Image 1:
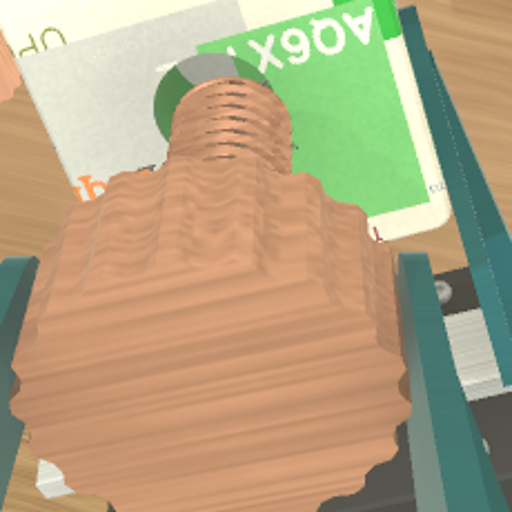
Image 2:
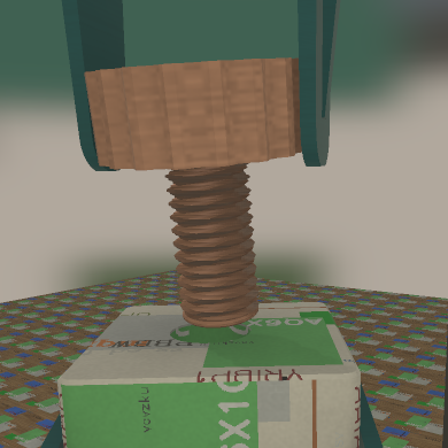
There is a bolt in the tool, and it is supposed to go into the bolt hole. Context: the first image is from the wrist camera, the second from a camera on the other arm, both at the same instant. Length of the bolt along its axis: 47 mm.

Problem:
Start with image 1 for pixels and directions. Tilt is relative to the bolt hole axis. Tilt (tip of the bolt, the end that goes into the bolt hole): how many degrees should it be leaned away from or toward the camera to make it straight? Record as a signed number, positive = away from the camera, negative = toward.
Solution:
8°
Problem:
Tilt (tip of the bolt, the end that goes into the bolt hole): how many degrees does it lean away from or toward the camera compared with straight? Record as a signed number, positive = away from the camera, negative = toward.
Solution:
-8°
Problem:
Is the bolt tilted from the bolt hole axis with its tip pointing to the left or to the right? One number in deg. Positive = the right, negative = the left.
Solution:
-1
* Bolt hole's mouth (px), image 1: x=215, y=109
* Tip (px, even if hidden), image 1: x=232, y=124
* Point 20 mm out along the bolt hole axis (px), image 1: x=204, y=185
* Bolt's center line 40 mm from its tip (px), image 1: x=214, y=355
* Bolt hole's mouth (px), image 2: x=210, y=331
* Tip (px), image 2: x=220, y=313
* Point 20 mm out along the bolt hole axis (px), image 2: x=206, y=233
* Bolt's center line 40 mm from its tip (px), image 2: x=201, y=106
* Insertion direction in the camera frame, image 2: [0.02, 0.98, 0.20]
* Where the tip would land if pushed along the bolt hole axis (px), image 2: x=221, y=332
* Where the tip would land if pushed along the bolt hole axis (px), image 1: x=233, y=110
